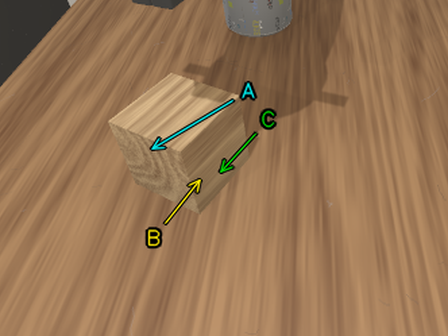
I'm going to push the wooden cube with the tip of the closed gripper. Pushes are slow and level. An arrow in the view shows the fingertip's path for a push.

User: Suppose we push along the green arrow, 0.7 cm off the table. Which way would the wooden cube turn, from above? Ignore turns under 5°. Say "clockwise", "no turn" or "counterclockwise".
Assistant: clockwise
